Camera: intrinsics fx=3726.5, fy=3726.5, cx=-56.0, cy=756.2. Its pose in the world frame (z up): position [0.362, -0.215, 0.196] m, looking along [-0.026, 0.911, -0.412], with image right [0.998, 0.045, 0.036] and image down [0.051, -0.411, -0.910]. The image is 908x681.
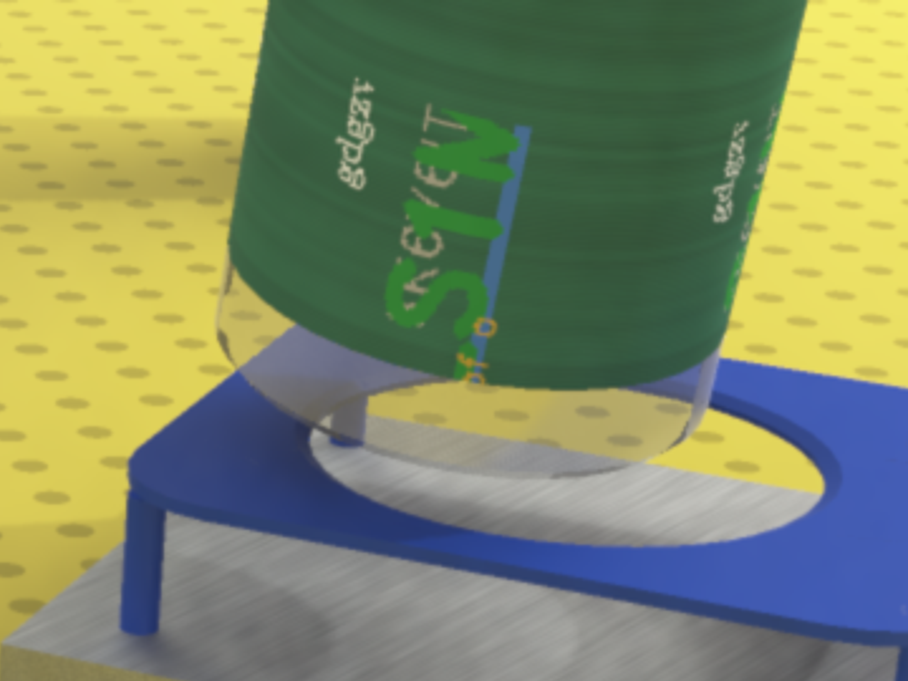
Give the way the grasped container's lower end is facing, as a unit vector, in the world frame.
[-0.09, 0.12, -0.99]

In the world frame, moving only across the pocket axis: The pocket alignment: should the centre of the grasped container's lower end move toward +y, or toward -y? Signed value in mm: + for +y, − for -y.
-1.9

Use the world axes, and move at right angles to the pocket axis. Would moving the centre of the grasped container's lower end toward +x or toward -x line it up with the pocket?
+x

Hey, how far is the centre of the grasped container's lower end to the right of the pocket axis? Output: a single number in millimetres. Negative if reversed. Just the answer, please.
-14.6

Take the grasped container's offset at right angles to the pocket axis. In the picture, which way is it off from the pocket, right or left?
left

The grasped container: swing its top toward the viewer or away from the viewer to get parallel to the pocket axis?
Away

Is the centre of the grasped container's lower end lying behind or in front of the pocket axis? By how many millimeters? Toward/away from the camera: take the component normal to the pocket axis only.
0.1 mm behind

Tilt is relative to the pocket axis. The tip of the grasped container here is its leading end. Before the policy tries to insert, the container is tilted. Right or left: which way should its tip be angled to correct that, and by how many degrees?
Right, 6 degrees

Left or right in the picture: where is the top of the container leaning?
Right
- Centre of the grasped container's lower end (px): (457, 370)
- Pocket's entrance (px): (566, 448)
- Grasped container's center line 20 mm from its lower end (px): (487, 225)
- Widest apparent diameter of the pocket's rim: 517 px
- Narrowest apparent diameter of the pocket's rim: 166 px
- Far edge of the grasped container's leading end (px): (472, 280)
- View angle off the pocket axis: 71°
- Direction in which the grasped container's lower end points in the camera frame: [-0.12, 0.85, 0.52]
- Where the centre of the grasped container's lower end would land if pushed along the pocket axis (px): (450, 437)
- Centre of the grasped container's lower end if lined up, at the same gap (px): (573, 380)
